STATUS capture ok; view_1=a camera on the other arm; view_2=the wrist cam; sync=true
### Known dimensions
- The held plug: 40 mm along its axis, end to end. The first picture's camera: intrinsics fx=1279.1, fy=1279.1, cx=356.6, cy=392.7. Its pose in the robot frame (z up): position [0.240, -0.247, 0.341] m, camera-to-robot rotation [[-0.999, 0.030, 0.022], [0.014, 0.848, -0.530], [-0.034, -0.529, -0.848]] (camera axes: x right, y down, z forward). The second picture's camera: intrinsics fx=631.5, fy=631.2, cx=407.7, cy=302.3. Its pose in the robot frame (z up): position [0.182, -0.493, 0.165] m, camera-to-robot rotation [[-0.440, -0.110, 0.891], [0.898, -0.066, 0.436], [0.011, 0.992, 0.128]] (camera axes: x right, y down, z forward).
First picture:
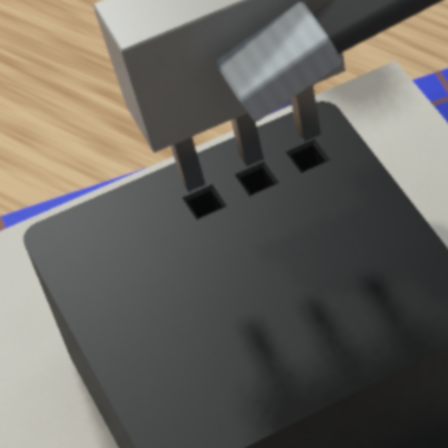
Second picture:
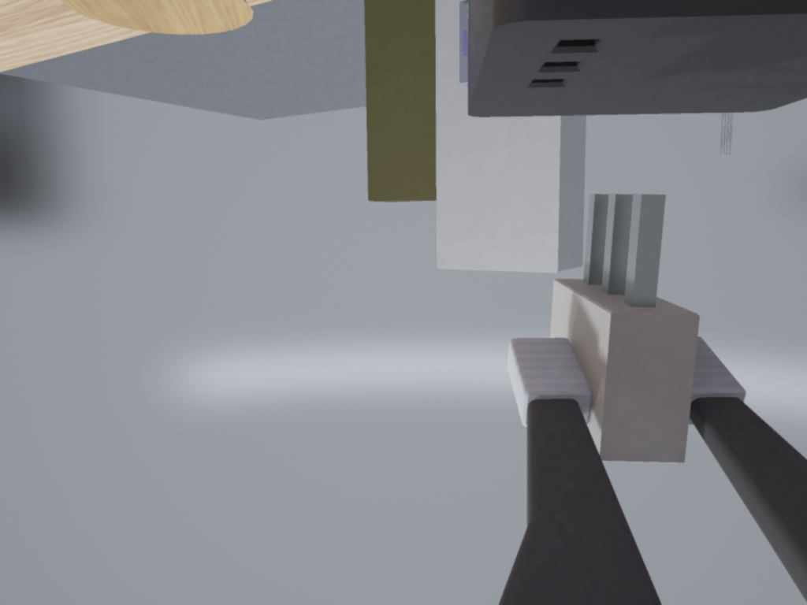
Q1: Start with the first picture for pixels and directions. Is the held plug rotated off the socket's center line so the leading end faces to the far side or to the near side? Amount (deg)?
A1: near side, 1 deg
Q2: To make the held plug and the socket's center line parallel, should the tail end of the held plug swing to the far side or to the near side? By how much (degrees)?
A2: near side, 1 deg
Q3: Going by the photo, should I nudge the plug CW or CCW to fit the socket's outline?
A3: Nudge it 3° CCW.
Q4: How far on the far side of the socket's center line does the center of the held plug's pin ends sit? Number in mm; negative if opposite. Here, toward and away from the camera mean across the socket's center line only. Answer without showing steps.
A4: -12.4
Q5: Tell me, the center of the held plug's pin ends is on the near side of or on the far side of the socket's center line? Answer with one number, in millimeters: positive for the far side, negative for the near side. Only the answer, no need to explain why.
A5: -12.4
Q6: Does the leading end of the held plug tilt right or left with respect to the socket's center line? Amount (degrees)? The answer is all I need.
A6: right, 3 deg
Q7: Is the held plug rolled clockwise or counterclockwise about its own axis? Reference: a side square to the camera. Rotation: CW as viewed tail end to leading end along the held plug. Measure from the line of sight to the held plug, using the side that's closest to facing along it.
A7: counterclockwise
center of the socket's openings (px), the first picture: (256, 178)
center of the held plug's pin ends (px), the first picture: (251, 157)
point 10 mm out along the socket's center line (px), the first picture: (251, 145)
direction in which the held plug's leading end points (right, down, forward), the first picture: [0.09, 0.54, 0.84]
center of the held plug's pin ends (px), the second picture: (622, 194)
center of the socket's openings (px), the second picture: (562, 67)
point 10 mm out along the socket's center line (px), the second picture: (561, 131)
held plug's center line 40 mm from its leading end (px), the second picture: (604, 418)
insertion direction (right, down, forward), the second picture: [-0.01, -0.99, -0.13]
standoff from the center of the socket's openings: 19.9 mm
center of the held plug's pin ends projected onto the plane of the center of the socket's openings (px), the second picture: (626, 72)
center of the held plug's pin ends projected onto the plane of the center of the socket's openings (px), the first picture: (261, 225)
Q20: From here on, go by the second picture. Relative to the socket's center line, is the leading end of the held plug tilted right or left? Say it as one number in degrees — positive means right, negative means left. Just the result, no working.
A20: 3
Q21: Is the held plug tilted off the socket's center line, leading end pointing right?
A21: yes
